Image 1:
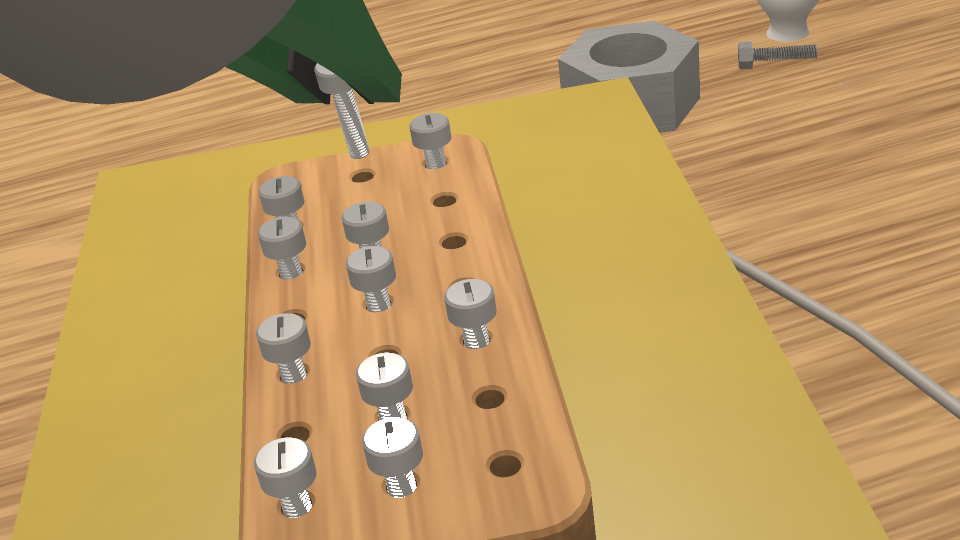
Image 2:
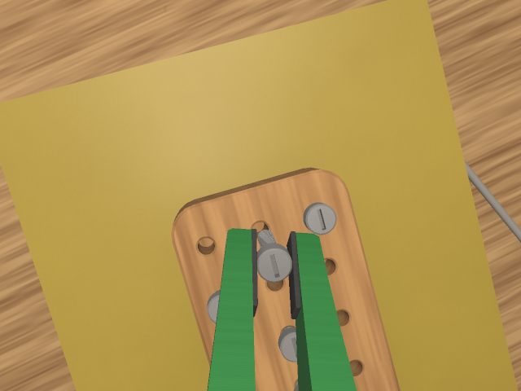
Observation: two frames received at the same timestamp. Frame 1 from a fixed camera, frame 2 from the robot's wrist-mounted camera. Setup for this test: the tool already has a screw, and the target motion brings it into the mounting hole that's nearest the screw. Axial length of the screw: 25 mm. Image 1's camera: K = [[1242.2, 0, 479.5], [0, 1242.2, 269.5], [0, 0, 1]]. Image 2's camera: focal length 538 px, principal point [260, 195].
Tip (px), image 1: [359, 153]
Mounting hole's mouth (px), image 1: [362, 175]
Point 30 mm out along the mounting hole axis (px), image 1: [338, 61]
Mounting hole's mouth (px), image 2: [260, 230]
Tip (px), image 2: [265, 236]
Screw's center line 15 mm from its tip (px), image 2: [270, 253]
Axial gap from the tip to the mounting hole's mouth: 7 mm
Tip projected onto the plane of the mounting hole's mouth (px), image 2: [263, 233]
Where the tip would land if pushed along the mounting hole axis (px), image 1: [364, 177]
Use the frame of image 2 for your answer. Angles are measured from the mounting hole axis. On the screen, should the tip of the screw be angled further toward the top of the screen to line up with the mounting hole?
No
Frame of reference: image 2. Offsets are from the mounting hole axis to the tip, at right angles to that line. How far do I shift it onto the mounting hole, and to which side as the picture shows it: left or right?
1 mm to the left
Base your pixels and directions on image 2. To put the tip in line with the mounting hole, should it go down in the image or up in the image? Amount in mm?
1 mm up
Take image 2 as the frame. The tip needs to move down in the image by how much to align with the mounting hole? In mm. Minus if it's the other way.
-1
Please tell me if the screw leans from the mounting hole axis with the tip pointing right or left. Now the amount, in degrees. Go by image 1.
3.4 deg right
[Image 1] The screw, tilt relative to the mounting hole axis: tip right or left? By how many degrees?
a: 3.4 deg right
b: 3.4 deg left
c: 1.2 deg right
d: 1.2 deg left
a
